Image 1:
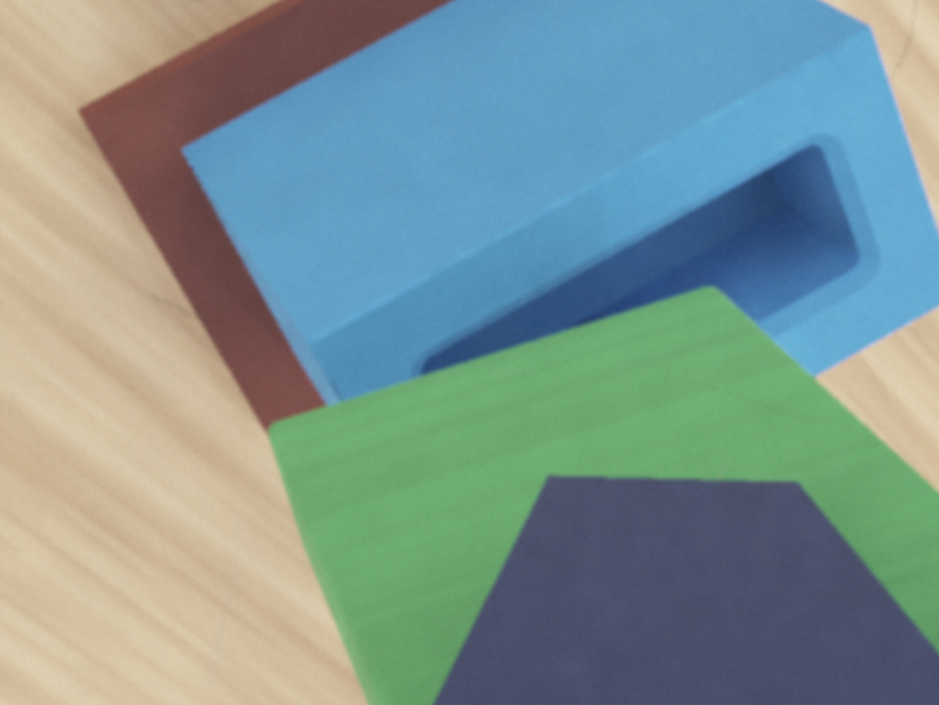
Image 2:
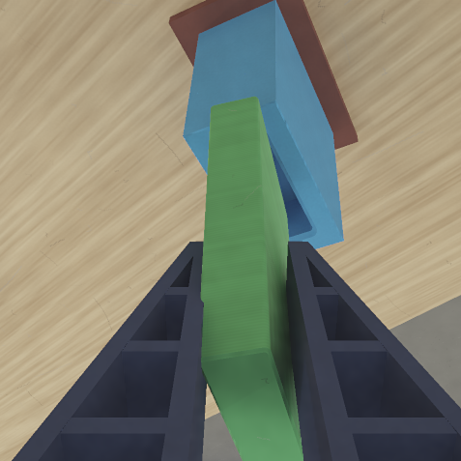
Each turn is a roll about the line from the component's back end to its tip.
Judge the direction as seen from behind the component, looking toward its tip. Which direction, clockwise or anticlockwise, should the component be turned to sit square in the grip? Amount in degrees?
clockwise, 14 degrees

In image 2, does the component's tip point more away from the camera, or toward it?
away
